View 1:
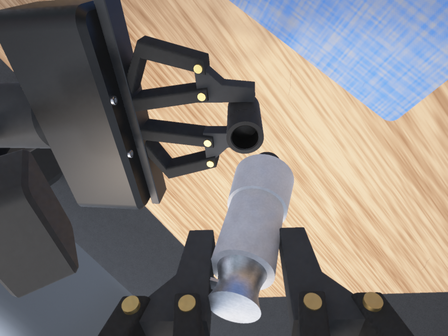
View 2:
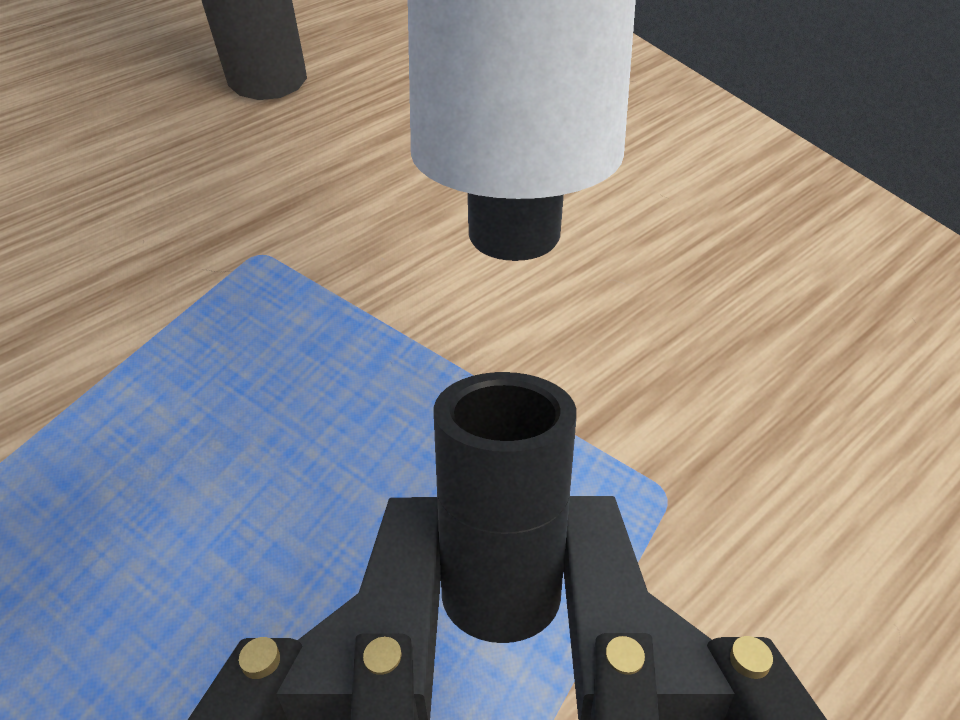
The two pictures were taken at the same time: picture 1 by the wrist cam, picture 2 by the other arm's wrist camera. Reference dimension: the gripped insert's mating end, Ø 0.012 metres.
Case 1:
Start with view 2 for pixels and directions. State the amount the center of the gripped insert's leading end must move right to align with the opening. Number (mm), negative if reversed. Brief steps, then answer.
Tip at (514, 236), opening at (504, 408)
Gap along the axis ≈ 20.5 mm
Pushed straight in, it lands at (510, 371)
Its miss has a component of 5.2 px right
Scale that way ≈ 7.13 px/mm
Offset = 5.2 / 7.13 = 0.7 mm
So: -0.7
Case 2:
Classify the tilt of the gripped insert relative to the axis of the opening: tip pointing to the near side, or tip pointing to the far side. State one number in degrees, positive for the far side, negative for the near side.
13
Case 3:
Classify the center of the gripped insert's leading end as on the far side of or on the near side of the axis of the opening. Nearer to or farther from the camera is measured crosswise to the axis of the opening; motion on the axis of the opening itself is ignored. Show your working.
View 2: tip at (514, 236), opening at (504, 408)
View 1: tip at (267, 162), opening at (245, 138)
Let g be the gap along the axis, d the offset away from view 2's camera, and s the offset to the right in view 2
s ≈ 0.7 mm
In view 2 it looks 22.5 mm out along the axis: 0.83 g + 0.55 d = 22.5
In view 1 it looks 9.8 mm across the axis (right is positive): 1.0 d - 0.03 s = 9.8
Solving: g = 20.6 mm, d = 9.8 mm
So: Far side
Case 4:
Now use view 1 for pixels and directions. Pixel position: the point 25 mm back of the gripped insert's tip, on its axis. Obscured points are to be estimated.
(259, 198)
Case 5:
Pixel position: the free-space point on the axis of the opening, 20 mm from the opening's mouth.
(246, 160)
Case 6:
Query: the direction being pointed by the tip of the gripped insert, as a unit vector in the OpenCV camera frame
[0.24, -0.59, 0.77]
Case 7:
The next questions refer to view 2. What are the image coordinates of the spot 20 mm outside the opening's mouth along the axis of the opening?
(507, 267)
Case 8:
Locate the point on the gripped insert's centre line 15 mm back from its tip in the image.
(517, 124)
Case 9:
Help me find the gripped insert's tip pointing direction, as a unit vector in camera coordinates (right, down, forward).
[0.01, 0.74, 0.67]
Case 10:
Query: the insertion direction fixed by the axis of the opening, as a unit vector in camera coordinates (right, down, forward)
[0.00, 0.87, 0.49]
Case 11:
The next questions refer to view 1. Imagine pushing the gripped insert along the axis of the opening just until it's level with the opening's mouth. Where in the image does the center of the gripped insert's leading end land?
(264, 138)
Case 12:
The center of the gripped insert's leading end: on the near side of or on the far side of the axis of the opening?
Far side
